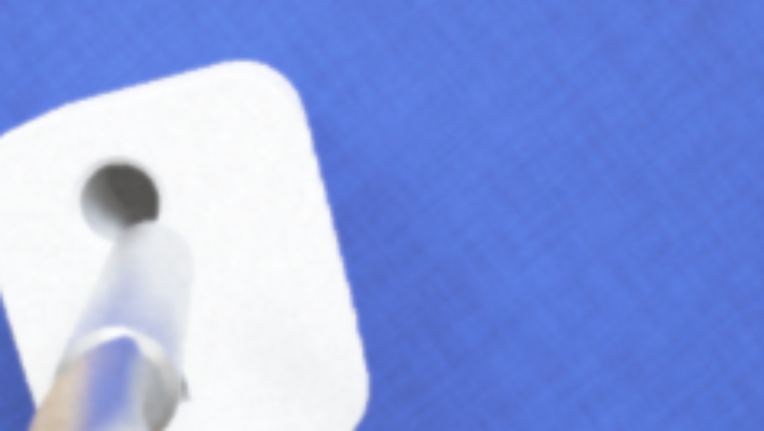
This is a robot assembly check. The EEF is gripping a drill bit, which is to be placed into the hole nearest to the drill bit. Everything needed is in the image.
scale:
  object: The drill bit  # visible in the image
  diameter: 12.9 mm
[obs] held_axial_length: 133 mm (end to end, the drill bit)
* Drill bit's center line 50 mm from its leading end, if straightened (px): (99, 364)
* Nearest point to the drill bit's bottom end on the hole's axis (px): (99, 229)
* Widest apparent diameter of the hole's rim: 83 px
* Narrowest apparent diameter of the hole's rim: 80 px
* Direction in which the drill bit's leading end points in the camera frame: [0.00, -0.14, 0.99]
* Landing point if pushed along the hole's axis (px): (165, 236)
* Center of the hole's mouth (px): (118, 205)
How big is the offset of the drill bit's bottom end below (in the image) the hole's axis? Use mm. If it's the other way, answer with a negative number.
+5.0
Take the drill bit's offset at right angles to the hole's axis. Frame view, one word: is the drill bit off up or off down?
down
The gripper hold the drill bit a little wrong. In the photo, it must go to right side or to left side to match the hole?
Left side
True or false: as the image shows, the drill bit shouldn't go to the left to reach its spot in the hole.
False
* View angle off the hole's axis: 13°
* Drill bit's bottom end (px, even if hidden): (151, 263)
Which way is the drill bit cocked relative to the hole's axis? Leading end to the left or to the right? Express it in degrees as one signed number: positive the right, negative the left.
-3
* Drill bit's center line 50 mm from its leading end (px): (123, 364)
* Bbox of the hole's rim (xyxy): [78, 164, 159, 245]
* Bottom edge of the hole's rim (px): (119, 246)
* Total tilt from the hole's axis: 3°
